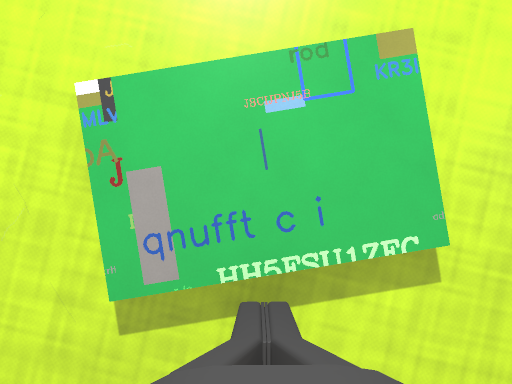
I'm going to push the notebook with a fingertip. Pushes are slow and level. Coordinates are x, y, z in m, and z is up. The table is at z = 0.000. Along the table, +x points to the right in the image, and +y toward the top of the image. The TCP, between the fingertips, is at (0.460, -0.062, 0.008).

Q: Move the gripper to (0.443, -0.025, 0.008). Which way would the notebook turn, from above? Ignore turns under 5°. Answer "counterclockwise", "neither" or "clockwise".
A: clockwise
